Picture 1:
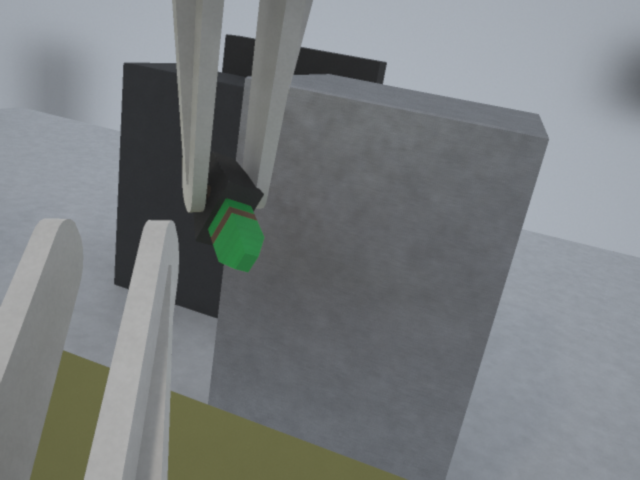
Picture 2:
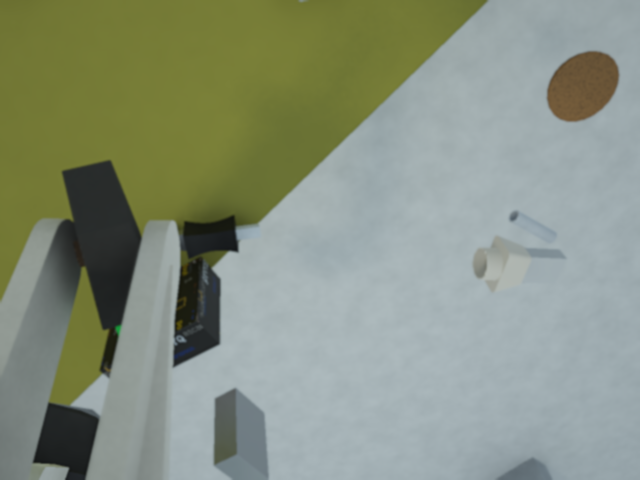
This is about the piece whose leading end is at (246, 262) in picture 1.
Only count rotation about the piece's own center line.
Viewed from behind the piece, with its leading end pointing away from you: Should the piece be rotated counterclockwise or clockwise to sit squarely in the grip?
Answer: Clockwise
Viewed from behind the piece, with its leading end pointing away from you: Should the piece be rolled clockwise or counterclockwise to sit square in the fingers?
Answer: Clockwise
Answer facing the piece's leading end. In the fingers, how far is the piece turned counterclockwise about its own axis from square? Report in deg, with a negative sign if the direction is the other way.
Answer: -22
